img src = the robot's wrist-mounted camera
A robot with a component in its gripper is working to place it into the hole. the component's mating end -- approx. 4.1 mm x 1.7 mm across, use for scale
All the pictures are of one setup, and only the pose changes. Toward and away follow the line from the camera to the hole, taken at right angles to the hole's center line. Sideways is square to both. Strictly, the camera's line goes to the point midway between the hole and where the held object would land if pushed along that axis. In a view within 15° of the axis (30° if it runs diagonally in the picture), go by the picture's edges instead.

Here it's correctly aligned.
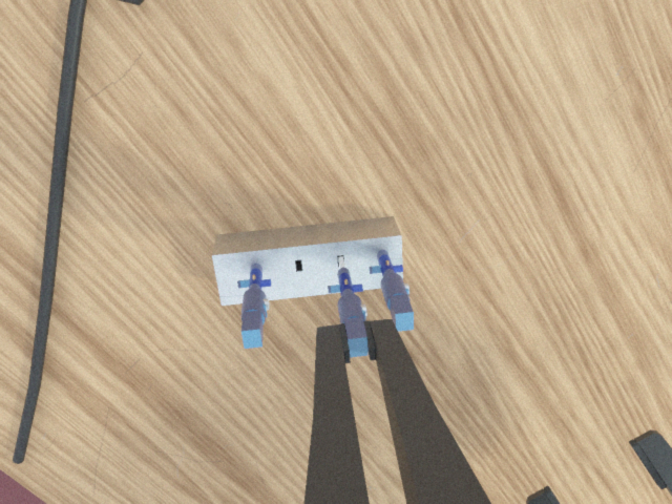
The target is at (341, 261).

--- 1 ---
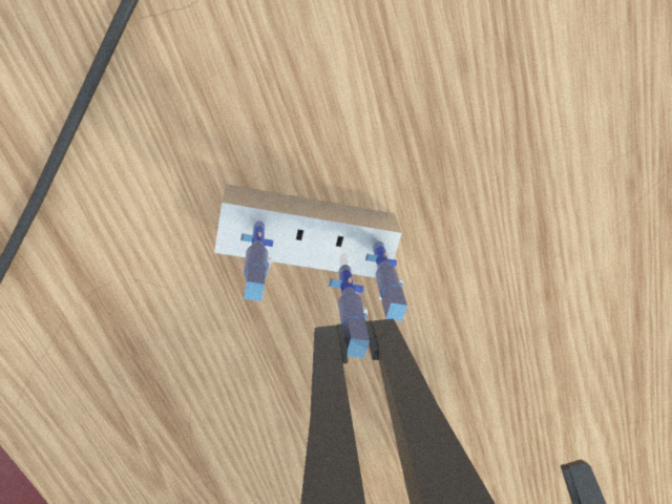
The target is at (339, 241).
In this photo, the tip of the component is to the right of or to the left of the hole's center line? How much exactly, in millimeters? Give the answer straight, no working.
0.1 mm left
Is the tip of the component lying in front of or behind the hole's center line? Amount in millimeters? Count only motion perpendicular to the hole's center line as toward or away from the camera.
0.0 mm
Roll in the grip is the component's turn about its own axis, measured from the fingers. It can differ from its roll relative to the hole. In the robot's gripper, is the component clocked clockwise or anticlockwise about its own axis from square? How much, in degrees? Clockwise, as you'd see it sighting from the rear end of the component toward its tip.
17 deg clockwise
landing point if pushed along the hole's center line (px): (339, 241)
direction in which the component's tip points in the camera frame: [-0.08, -0.48, 0.87]

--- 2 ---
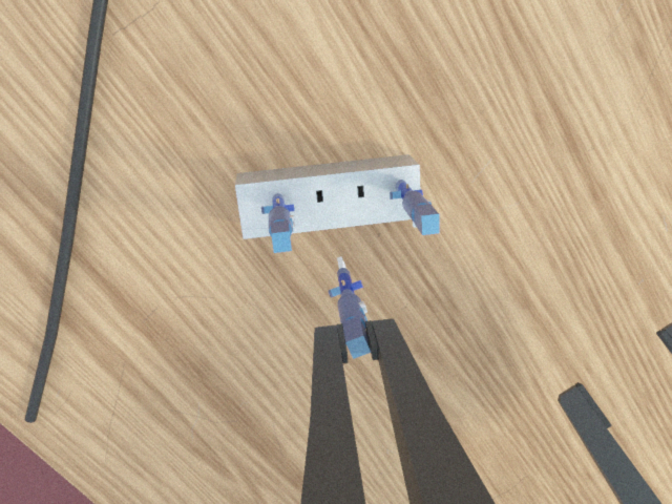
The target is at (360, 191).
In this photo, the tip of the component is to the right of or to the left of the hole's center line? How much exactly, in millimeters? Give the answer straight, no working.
16.9 mm left
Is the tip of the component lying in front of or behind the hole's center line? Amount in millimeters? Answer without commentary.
18.0 mm behind
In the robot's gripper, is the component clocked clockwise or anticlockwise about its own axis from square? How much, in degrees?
17 deg anticlockwise
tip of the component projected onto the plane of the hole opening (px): (337, 248)
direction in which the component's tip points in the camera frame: [-0.09, -0.45, 0.89]

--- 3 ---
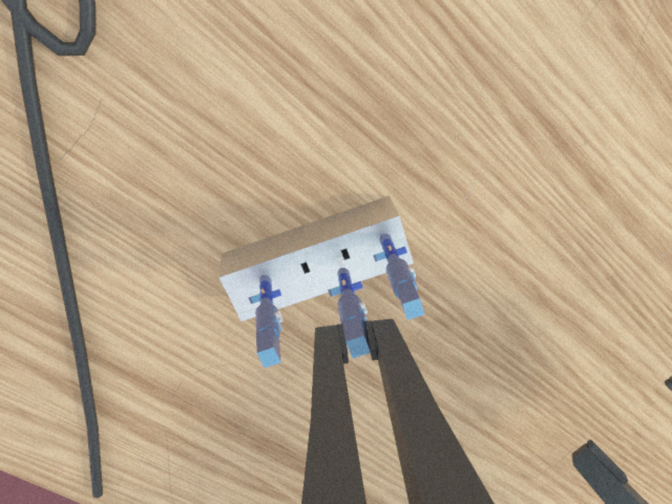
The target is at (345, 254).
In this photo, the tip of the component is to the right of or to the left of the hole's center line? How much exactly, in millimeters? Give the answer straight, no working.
2.3 mm left
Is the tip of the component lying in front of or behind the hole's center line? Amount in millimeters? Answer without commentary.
2.4 mm behind
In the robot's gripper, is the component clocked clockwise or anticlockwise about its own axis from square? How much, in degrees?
14 deg anticlockwise
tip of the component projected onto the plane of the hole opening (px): (341, 261)
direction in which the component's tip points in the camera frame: [-0.09, -0.45, 0.89]

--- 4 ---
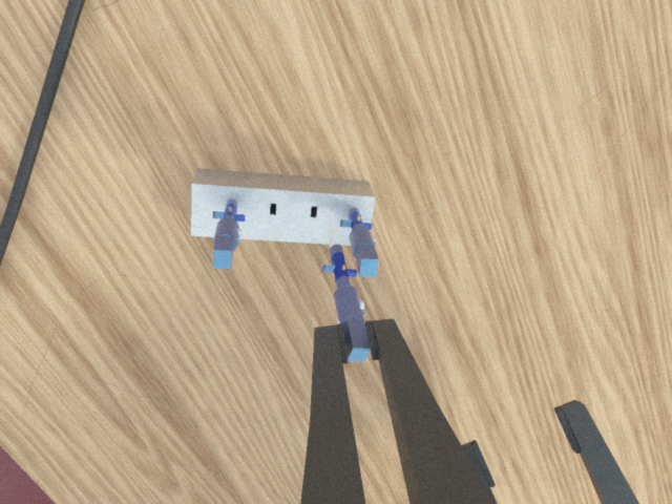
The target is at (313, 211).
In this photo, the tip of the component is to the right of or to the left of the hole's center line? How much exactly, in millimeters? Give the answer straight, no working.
5.3 mm right
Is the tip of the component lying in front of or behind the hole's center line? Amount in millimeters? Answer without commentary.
0.7 mm in front
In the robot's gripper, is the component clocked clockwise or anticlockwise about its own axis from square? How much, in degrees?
19 deg clockwise
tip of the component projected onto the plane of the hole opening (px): (327, 208)
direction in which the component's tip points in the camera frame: [-0.16, -0.70, 0.70]

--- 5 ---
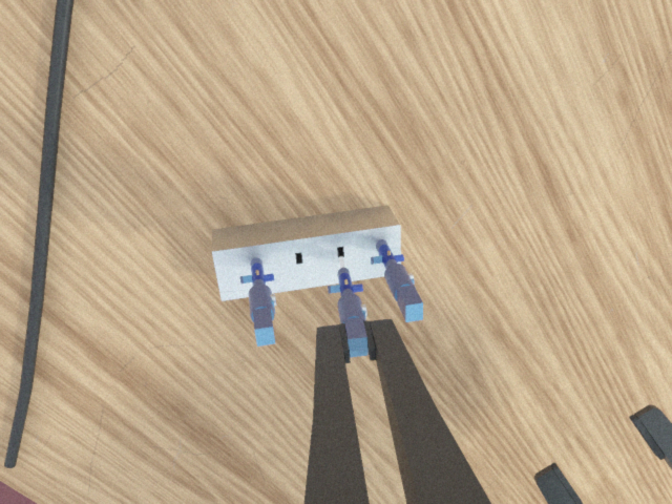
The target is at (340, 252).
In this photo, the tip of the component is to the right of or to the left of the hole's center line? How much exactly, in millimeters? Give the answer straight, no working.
1.1 mm left
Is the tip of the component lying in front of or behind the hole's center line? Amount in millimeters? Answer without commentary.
2.1 mm behind
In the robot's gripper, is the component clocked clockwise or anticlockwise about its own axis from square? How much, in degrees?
0 deg
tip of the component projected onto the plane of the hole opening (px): (339, 257)
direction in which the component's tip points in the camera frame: [-0.09, -0.45, 0.89]

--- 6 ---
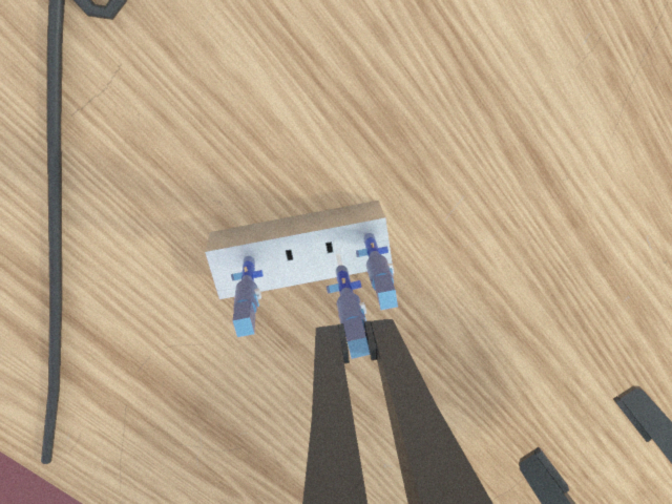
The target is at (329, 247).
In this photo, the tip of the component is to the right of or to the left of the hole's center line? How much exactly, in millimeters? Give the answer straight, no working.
2.8 mm right
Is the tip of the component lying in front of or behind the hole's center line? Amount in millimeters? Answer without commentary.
0.1 mm in front
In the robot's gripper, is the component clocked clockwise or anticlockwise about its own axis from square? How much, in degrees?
8 deg anticlockwise
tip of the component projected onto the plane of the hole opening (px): (336, 245)
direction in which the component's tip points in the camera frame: [-0.11, -0.47, 0.87]

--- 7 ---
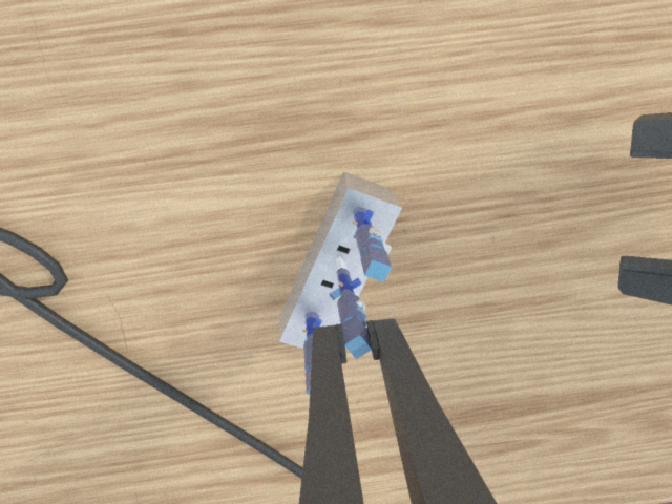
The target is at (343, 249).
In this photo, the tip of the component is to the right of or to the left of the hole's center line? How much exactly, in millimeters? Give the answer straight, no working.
1.8 mm left
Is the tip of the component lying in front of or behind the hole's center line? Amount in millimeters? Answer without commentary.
3.5 mm behind
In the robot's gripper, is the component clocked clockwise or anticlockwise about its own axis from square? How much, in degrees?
30 deg anticlockwise
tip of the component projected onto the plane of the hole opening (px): (340, 258)
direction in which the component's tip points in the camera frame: [-0.09, -0.45, 0.89]
